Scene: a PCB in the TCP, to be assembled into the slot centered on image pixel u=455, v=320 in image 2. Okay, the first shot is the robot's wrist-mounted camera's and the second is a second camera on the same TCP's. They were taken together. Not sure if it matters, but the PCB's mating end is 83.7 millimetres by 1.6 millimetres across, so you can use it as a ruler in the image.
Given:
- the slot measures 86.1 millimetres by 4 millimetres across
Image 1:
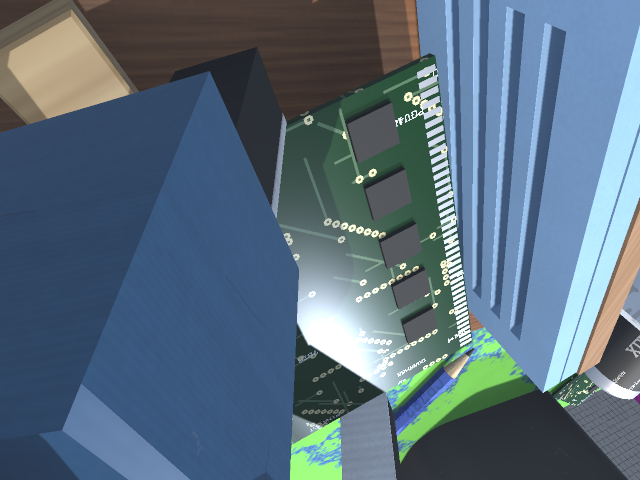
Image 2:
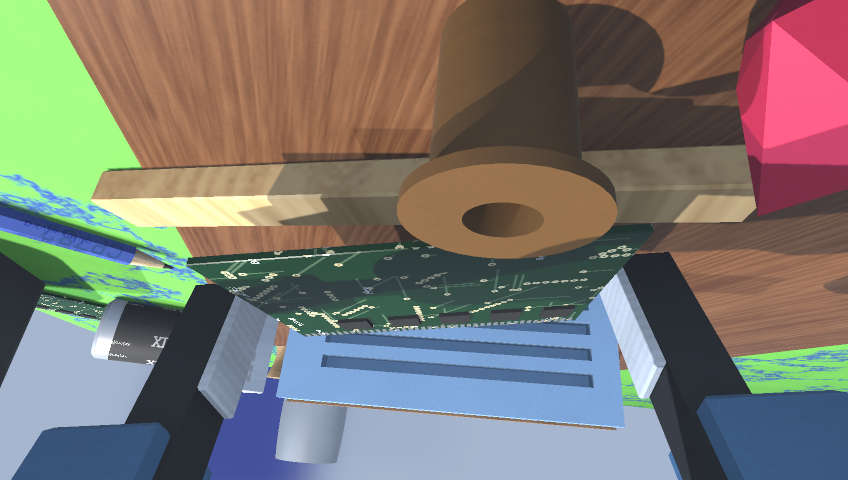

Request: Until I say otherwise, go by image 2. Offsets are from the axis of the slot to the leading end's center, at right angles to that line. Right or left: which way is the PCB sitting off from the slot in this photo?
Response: left

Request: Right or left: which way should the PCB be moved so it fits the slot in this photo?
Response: right

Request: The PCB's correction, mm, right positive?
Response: 5.5 mm

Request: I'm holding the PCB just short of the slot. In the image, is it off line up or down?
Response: down

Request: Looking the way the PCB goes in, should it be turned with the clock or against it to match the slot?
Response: With it

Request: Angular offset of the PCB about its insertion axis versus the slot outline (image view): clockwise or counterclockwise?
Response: counterclockwise
